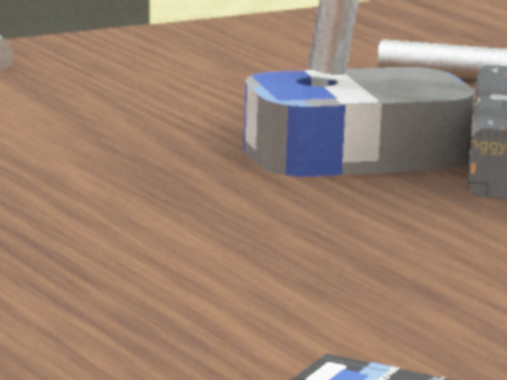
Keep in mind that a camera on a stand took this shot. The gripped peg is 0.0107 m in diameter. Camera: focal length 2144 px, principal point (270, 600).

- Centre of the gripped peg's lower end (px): (326, 69)
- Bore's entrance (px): (317, 81)
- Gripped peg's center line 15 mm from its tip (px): (336, 15)
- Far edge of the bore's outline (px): (317, 76)
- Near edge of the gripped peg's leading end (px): (326, 74)
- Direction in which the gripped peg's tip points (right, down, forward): [-0.17, 0.89, 0.43]
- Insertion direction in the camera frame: [-0.04, 0.88, 0.47]
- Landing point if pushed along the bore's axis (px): (325, 82)
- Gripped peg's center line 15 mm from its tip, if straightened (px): (329, 15)
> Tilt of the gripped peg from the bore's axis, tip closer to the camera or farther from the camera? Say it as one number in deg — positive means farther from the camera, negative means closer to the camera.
-2
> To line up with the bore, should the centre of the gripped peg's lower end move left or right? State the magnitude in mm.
Left, 2.4 mm
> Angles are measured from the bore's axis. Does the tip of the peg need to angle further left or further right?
Further right
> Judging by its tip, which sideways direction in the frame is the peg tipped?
Left
